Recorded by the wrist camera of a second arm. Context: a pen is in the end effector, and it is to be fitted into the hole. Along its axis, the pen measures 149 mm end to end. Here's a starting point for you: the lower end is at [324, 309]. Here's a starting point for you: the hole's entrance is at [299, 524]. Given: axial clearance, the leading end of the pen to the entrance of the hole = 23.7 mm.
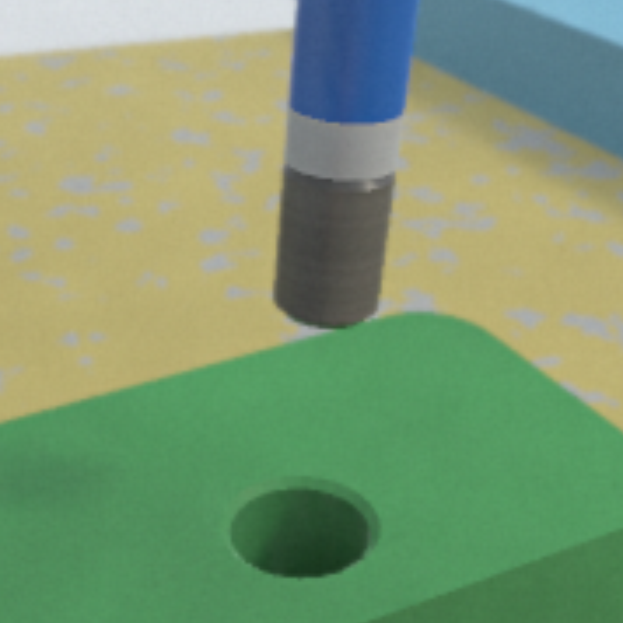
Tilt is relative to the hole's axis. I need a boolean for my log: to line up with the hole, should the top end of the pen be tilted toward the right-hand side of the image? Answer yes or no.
no

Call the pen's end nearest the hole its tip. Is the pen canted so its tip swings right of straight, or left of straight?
Left

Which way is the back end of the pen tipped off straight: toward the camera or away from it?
The back end is tipped away from the camera.

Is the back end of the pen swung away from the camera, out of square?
Yes

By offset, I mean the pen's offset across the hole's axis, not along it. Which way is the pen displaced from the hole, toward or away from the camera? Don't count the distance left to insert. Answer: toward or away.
away

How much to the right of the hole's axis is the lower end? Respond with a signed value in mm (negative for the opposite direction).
2

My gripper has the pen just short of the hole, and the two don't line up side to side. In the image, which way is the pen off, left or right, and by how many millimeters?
Right, 2 mm
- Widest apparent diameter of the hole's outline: 141 px
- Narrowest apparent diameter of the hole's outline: 90 px
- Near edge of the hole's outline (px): [298, 571]
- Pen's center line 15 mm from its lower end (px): [340, 159]
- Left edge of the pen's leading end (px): [282, 306]
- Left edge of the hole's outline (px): [229, 522]
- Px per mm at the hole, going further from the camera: 6.0
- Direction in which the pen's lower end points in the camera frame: [-0.03, 0.83, 0.55]
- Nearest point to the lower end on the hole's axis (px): [304, 330]
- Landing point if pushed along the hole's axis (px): [318, 500]
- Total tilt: 5.0°
